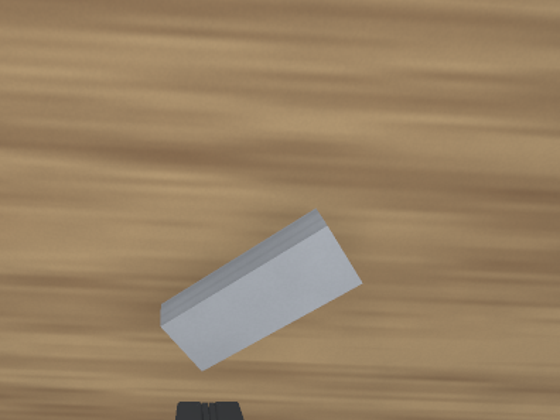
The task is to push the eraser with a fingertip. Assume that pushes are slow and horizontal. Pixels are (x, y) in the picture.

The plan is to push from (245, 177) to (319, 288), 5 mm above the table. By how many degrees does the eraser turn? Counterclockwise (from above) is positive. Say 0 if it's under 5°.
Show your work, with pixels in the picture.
In the picture, it goes mostly down.
The center of mass is at (255, 294).
The push's line passes right of the center of mass.
Pushing down, right of the center of mass, turns it clockwise.
Answer: -51
